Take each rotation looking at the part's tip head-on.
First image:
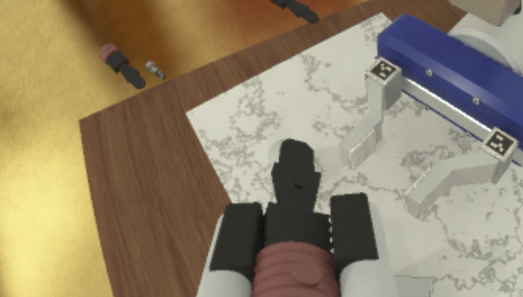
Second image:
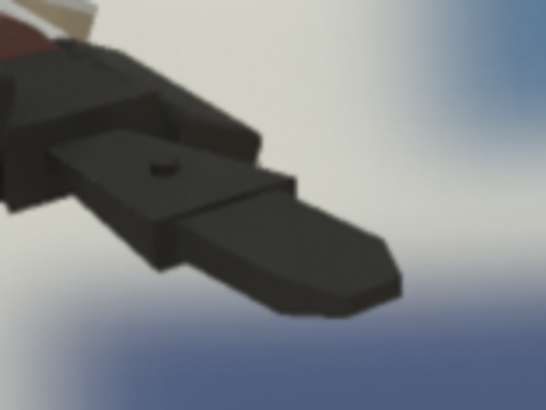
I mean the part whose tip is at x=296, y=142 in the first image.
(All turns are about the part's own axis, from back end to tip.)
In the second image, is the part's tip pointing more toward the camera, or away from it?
toward
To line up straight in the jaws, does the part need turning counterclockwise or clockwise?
clockwise
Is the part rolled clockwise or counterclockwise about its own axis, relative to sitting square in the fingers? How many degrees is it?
counterclockwise, 23°
